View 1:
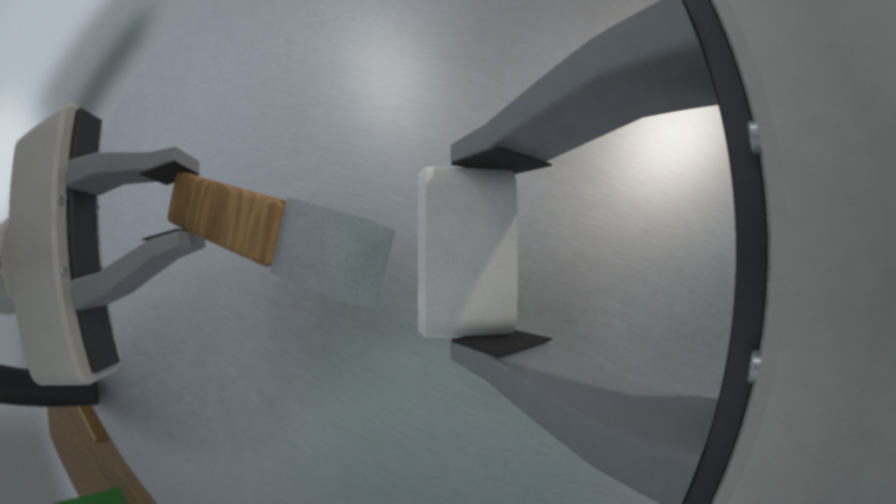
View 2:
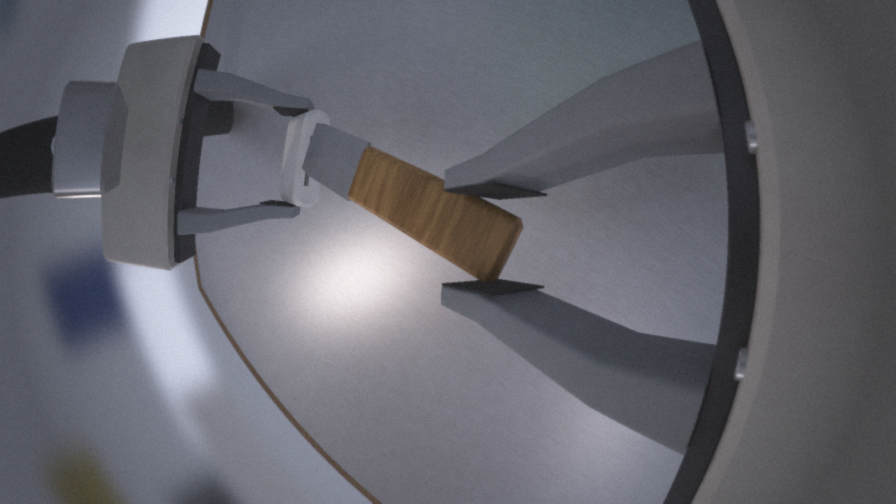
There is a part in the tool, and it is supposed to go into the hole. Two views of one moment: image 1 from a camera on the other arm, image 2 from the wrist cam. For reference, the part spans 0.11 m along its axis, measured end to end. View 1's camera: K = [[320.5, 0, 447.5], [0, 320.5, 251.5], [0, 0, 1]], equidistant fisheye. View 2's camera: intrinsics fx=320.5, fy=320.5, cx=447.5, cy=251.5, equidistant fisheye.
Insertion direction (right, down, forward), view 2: [-0.72, -0.23, 0.66]
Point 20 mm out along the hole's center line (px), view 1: (353, 246)
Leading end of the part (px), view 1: (384, 270)
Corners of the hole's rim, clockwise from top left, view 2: (310, 135), (315, 135), (308, 186), (303, 185)
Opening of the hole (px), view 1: (418, 246)
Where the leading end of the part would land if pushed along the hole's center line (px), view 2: (302, 146)
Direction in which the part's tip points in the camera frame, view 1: [0.95, 0.28, -0.14]
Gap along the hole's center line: 9.8 mm
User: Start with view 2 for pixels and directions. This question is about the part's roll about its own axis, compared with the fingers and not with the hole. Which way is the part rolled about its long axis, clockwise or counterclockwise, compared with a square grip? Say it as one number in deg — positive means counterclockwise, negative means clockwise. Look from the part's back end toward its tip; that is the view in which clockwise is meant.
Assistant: 3
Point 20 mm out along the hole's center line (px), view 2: (324, 160)
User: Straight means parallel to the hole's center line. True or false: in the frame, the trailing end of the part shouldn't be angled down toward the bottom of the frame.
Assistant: True
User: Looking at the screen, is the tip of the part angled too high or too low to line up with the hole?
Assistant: Too high
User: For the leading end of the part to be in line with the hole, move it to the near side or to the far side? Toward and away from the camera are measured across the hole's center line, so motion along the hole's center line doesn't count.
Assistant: Far side
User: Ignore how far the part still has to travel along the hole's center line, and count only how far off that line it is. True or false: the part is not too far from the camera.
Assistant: True
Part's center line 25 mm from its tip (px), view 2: (338, 160)
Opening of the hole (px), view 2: (309, 160)
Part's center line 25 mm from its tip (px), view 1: (313, 246)
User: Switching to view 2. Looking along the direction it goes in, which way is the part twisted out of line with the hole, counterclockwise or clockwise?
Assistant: It's twisted 3° clockwise out of line.
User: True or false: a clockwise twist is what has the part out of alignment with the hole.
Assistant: True
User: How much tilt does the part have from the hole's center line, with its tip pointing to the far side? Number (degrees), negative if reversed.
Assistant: -11
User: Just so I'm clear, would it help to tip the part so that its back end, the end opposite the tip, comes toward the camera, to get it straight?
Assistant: Yes
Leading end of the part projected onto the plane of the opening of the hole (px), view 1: (418, 270)
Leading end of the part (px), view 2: (309, 145)
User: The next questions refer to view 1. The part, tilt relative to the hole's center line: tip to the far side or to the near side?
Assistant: Near side
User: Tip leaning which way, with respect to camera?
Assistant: Toward the camera.
